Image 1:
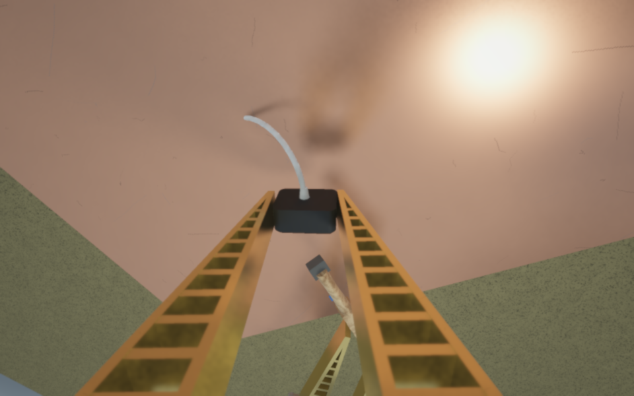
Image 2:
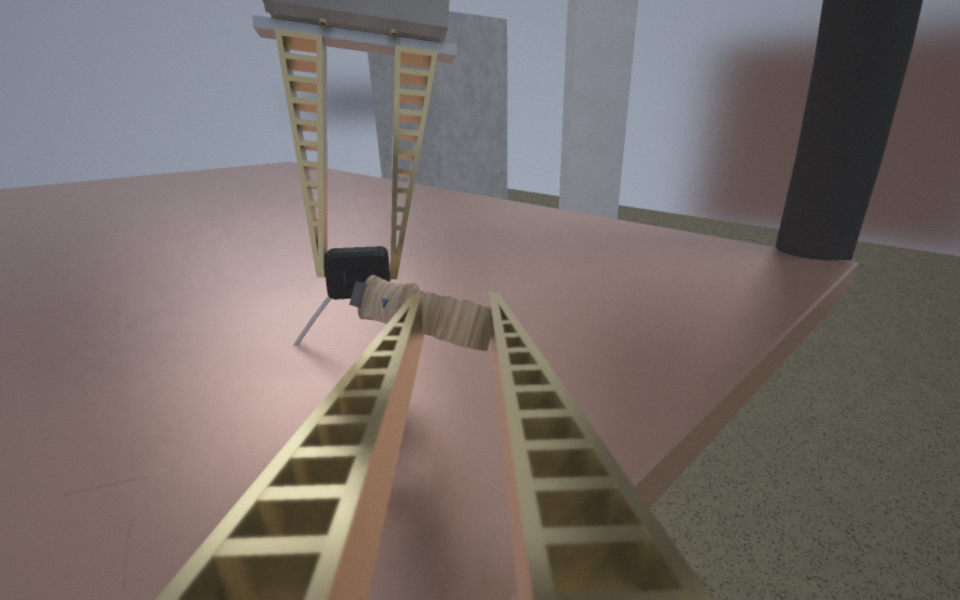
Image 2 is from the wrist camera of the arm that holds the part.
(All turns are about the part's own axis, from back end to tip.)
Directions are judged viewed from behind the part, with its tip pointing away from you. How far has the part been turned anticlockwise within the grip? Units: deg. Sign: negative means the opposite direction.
-22
